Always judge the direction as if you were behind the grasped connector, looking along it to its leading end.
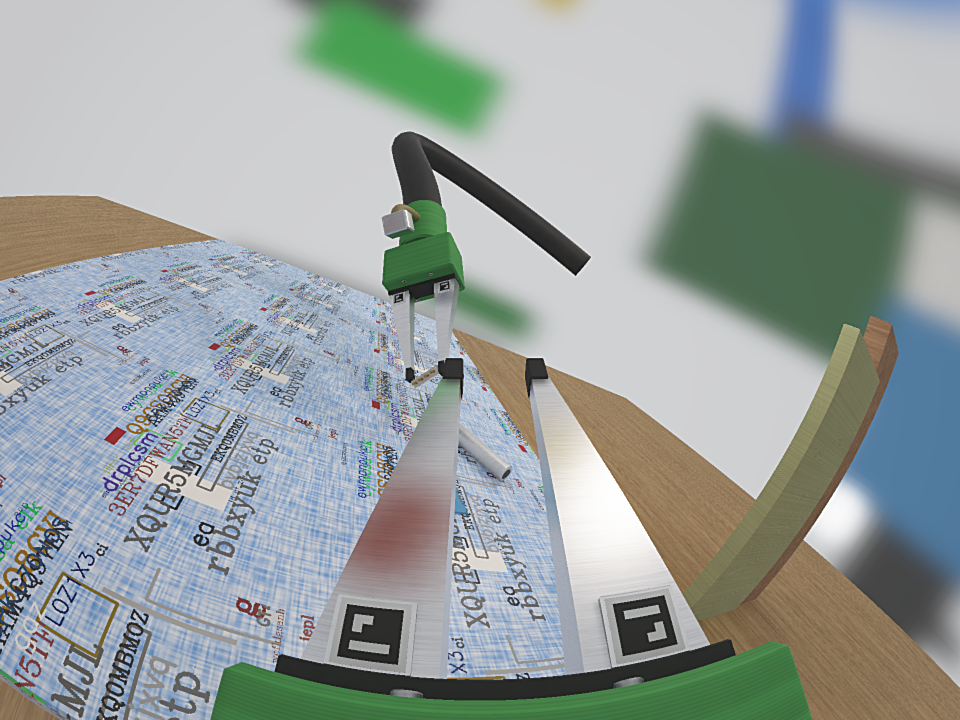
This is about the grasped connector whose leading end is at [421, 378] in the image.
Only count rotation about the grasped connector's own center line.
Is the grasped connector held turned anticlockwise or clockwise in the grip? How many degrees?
clockwise, 20.4°
